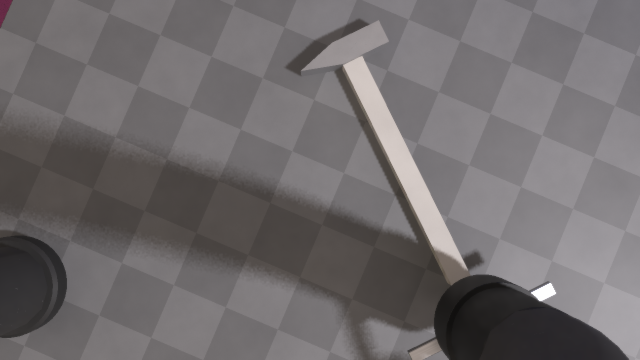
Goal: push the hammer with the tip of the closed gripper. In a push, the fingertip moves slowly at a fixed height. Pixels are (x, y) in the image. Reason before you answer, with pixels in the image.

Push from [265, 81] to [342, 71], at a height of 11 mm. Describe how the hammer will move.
Center of mass: [358, 68]
Looking along the push, its line passes 1 mm right of the center of mass.
That leaves almost no lever to turn it.
Answer: It slides along with almost no turn.
